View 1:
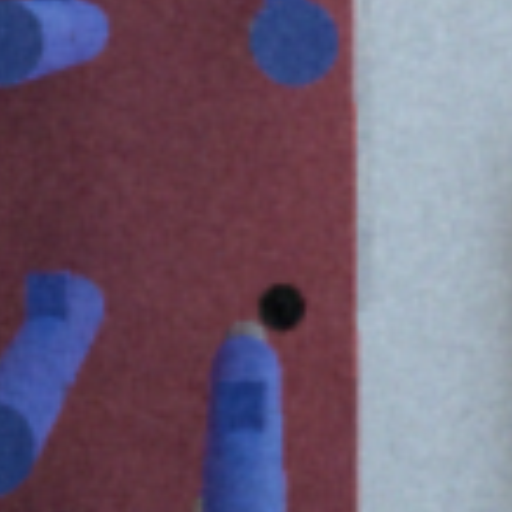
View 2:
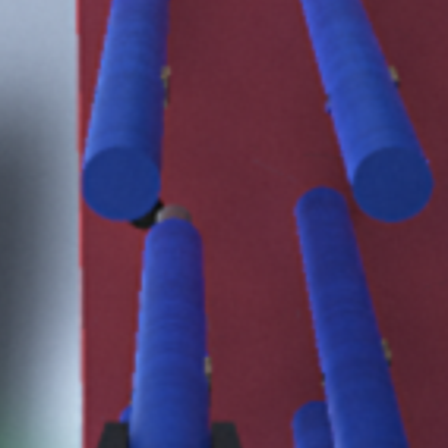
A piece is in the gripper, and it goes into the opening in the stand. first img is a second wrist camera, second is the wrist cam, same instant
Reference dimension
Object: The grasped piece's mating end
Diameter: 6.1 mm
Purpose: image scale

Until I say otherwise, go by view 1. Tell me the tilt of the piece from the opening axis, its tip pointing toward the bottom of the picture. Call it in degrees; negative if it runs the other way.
-8
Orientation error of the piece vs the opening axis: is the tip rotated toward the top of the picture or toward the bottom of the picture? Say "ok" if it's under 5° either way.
Up
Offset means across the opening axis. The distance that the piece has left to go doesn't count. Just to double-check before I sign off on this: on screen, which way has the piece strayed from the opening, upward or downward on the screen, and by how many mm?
Downward, 2.7 mm
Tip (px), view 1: (245, 341)
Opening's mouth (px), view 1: (281, 307)
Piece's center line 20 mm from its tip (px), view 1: (243, 402)
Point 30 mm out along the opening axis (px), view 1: (286, 358)
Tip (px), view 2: (174, 222)
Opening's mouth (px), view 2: (144, 210)
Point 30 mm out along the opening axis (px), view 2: (136, 316)
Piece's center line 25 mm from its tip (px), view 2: (173, 290)
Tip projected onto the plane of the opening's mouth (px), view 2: (174, 195)
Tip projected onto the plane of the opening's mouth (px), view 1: (245, 327)
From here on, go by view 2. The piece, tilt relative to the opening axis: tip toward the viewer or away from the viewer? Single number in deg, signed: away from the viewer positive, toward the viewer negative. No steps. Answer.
8
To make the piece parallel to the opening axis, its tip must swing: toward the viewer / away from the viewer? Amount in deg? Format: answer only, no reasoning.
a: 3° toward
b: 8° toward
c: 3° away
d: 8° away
b
